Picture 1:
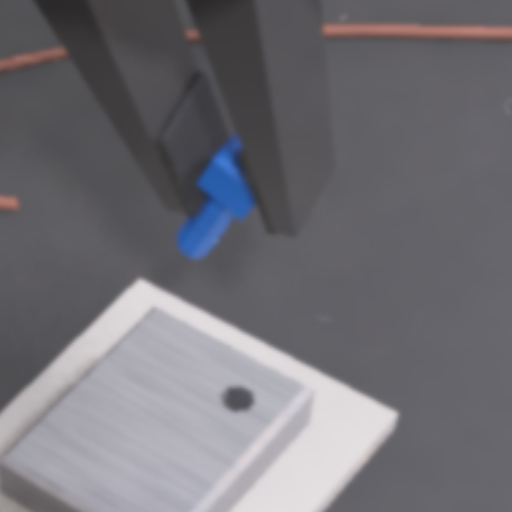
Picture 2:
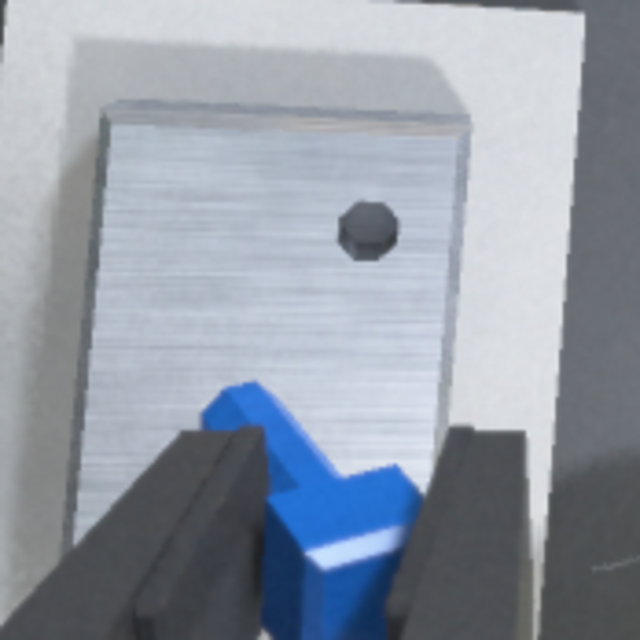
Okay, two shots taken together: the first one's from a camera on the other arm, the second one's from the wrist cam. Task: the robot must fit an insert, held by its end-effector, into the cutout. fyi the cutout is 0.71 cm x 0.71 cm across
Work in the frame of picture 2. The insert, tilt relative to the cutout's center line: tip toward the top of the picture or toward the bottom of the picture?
up
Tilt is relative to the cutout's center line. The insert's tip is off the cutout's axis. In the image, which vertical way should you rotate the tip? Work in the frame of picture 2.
Down
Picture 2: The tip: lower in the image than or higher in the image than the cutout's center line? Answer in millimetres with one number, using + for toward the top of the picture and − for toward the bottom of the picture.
-7
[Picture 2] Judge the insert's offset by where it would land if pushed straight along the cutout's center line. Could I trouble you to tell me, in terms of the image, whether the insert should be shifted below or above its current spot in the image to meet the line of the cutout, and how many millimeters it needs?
Above, 7 mm
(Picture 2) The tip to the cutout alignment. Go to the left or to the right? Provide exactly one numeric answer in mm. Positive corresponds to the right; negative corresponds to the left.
9
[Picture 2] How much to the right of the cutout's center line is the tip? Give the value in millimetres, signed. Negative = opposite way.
-9
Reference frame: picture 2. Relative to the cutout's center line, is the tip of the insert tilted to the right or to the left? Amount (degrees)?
left, 24.1°
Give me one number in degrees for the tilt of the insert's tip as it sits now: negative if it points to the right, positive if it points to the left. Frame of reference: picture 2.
+24.1°
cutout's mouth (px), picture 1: (237, 398)
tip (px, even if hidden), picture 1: (193, 242)
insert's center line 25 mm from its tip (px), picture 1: (239, 177)
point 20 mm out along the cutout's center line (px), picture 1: (244, 331)
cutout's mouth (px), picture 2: (368, 231)
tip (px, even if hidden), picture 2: (237, 417)
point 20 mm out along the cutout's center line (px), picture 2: (359, 267)
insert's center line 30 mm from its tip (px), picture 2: (365, 589)
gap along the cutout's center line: 45 mm
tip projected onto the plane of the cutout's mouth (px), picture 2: (289, 296)
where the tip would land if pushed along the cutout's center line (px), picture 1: (183, 403)
